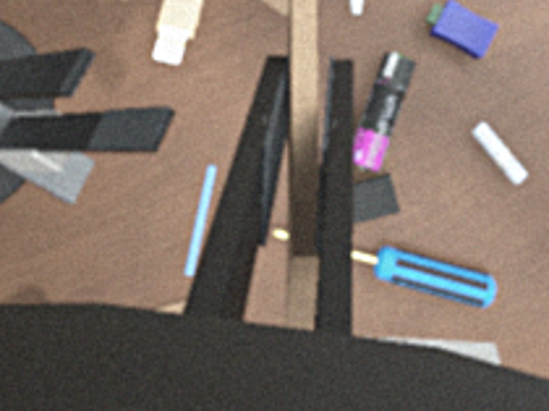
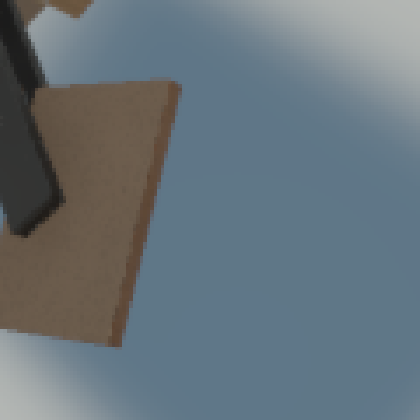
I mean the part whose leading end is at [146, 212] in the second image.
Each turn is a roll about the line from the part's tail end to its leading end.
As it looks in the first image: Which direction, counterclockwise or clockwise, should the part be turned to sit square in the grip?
clockwise
